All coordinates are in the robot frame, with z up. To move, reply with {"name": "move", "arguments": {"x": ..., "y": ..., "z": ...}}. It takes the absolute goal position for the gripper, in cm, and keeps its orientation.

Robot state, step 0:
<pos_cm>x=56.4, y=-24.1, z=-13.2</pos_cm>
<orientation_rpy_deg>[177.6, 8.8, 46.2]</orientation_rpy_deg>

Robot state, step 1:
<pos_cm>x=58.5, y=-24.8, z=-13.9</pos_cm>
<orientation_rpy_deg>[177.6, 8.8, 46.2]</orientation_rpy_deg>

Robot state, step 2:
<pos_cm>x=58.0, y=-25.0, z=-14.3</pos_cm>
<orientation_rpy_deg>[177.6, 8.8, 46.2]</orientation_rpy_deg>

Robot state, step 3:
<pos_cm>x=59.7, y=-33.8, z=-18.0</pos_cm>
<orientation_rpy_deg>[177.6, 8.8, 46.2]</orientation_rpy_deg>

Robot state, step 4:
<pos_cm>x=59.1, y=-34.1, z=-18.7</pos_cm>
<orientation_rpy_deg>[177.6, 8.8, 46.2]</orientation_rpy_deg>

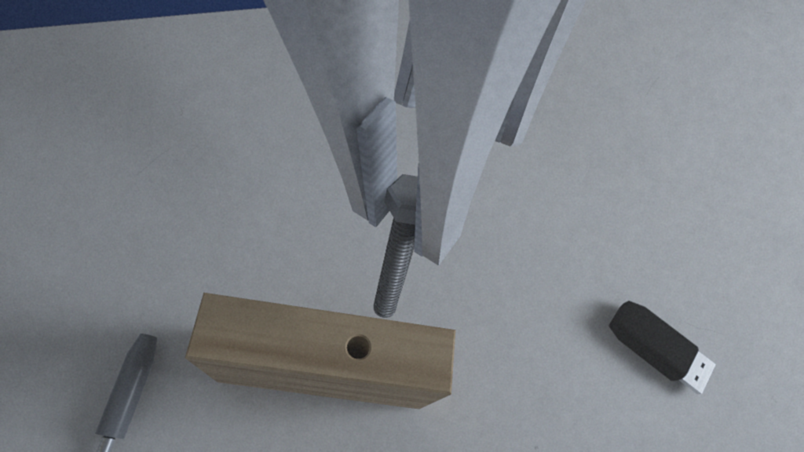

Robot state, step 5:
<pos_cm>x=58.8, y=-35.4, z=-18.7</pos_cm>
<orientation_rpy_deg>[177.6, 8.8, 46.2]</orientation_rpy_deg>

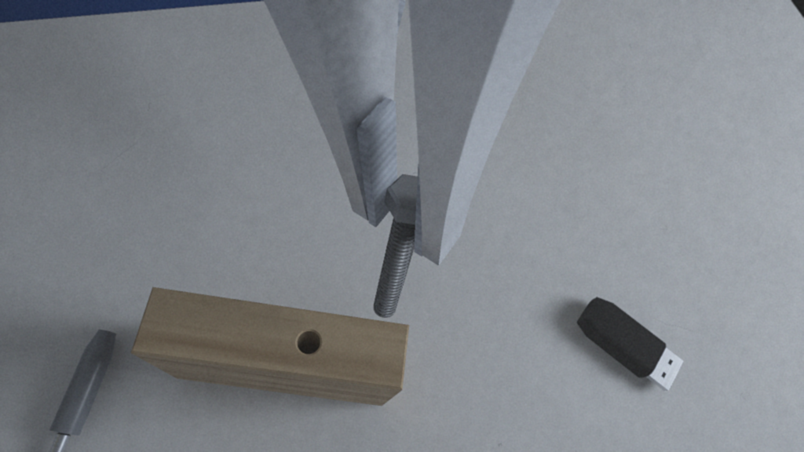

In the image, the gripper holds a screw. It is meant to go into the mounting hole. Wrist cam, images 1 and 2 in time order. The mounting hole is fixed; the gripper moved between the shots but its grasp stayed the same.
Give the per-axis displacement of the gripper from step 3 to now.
x=-0.9, y=-1.6, z=-0.7
